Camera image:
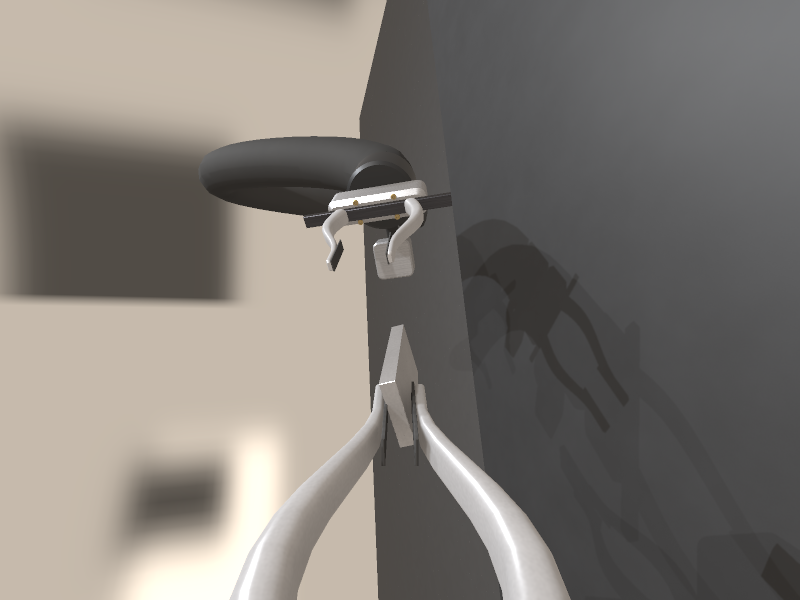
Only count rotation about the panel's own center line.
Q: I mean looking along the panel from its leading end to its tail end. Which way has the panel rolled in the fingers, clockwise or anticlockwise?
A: clockwise
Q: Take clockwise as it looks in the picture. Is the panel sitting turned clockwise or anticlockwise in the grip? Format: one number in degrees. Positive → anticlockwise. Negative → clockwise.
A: 16
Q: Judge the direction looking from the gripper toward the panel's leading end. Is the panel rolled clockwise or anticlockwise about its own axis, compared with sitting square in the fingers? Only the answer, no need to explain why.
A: anticlockwise
